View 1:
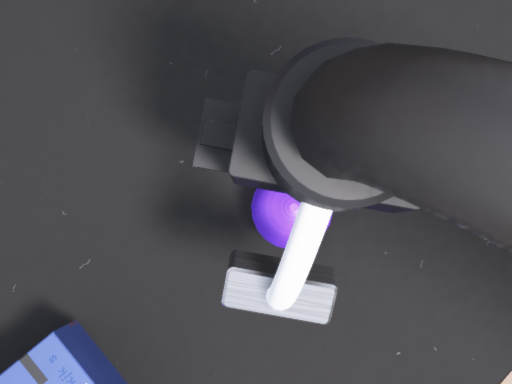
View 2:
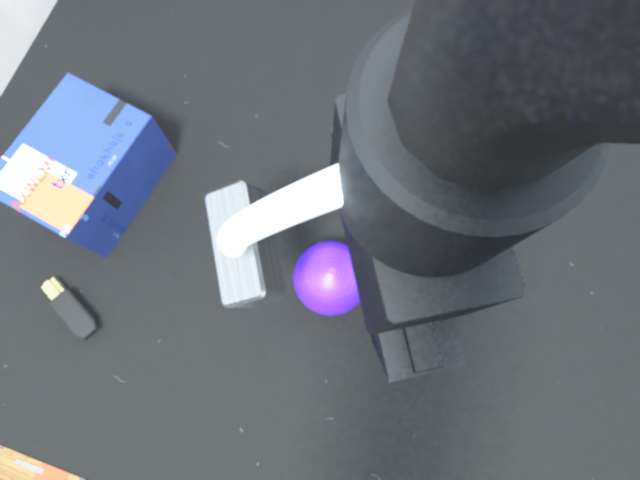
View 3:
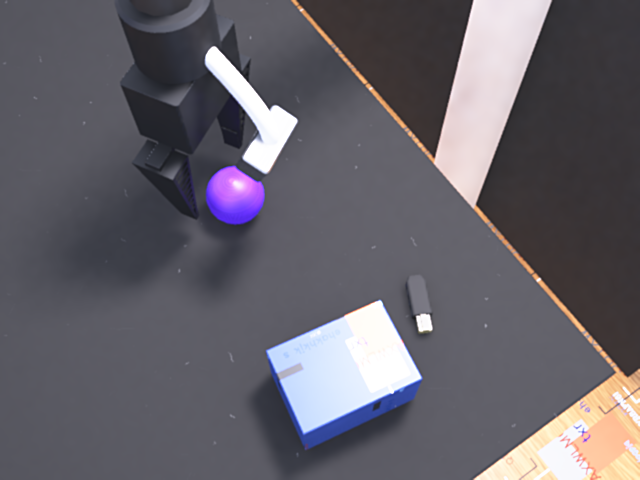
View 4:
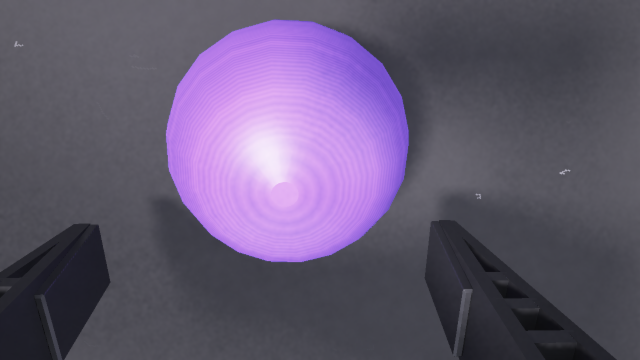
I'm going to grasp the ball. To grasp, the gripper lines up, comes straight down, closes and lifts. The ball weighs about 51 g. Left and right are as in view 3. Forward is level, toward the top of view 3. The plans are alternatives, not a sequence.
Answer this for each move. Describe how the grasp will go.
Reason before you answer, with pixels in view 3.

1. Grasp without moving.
Open fingertips: (191, 211) and (231, 146)
Their height above the table: 31 mm
Way in: clear.
The fingers overlap it by 16 mm from their tips.
They meet a corner or a slope.
That's too steep for friction to hold.
Answer: It slips out as the fingers close.

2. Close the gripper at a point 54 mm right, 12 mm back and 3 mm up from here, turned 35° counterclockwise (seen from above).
Open fingertips: (261, 152) and (273, 223)
Their height above the table: 33 mm
Way in: clear.
The fingers overlap it by 8 mm from their tips.
They meet a corner or a slope.
That's too steep for friction to hold.
Answer: It slips out as the fingers close.

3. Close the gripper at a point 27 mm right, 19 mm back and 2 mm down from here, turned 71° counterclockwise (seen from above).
Open fingertips: (211, 172) and (269, 222)
Their height above the table: 28 mm
Way in: clear.
The fingers overlap it by 26 mm from their tips.
Width at the pads: 54 mm
Once gripped, the pads press on it about 10° from head-on.
Weight: about 51 g
Center of mass: (235, 195), 2 mm horizontally from the middle of where it's gripped
The pads can hold that.
Answer: It's held firmly, and lifts cleanly.

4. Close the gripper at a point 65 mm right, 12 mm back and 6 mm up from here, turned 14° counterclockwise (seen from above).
Open fingertips: (269, 222) and (287, 150)
Their height above the table: 37 mm
Way in: clear.
Between the pads: nothing. They close 7 mm to the side of it.
Answer: The fingers miss it, and close on air.

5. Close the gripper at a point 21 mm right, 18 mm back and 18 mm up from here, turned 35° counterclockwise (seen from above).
Open fingertips: (225, 149) and (235, 222)
Their height above the table: 49 mm
Way in: clear.
The fingers overlap it by 6 mm from their tips.
They meet a corner or a slope.
That's too steep for friction to hold.
Answer: It slips out of the fingers as they lift.

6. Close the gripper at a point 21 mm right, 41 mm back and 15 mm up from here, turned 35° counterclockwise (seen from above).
Open fingertips: (225, 171) and (235, 247)
Their height above the table: 45 mm
Way in: a finger hits the ball at (228, 169).
Answer: A finger hits the ball on the way in.

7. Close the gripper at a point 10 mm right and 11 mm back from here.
Open fingertips: (201, 221) and (241, 155)
Their height above the table: 31 mm
Way in: clear.
The fingers overlap it by 23 mm from their tips.
Width at the pads: 52 mm
Once gripped, the pads press on it about 20° from head-on.
Weight: about 51 g
Center of mass: (235, 195), 14 mm horizontally from the middle of where it's gripped
The pads can hold that.
Answer: It's held firmly, and lifts cleanly.

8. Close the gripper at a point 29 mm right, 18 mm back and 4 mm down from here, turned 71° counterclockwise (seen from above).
Open fingertips: (213, 171) and (271, 221)
Their height above the table: 27 mm
Way in: clear.
The fingers overlap it by 28 mm from their tips.
Width at the pads: 54 mm
Once gripped, the pads press on it head-on.
Weight: about 51 g
Center of mass: (235, 195), 4 mm horizontally from the middle of where it's gripped
The pads can hold that.
Answer: It's held firmly, and lifts cleanly.
